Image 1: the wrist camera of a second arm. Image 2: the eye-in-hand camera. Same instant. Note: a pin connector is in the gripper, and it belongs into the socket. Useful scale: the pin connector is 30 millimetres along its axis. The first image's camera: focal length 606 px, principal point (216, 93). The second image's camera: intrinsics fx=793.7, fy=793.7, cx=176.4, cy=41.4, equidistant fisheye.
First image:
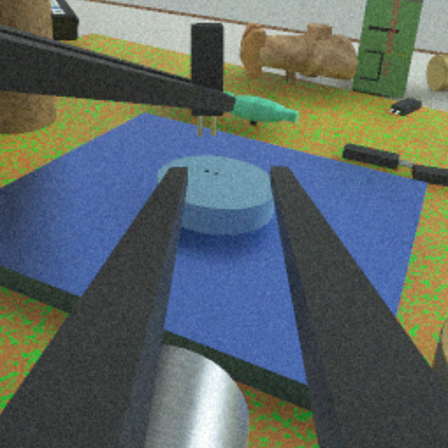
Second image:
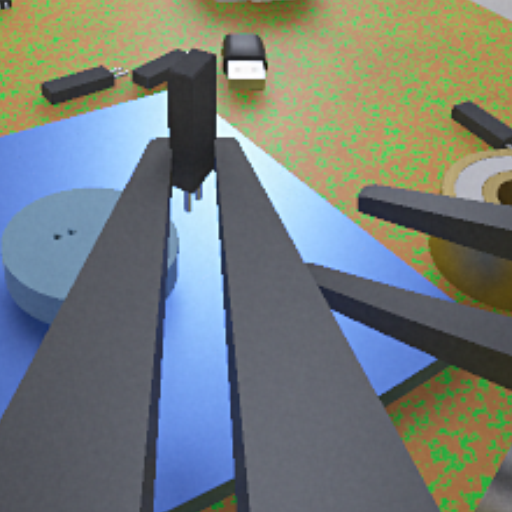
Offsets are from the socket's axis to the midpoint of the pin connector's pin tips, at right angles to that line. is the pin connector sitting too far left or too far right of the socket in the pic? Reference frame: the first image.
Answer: too far left

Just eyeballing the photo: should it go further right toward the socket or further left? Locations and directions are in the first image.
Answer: It should go further right.

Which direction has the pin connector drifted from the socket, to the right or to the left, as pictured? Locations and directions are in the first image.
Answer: It has drifted to the left.

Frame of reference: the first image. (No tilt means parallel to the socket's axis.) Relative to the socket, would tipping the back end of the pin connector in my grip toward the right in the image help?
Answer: Yes

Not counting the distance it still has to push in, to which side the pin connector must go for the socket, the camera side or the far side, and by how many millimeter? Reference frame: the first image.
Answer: To the far side, 36 mm.

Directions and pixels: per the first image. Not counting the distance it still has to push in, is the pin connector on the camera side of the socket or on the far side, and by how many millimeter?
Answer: On the camera side, 36 mm.

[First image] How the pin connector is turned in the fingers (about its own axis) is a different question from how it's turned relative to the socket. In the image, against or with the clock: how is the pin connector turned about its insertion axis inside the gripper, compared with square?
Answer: with the clock

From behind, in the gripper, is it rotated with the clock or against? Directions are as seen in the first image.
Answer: with

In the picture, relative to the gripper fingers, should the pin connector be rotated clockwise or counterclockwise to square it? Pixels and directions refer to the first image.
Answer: It should be rotated counterclockwise.

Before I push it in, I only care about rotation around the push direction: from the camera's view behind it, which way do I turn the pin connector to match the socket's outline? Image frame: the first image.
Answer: Clockwise
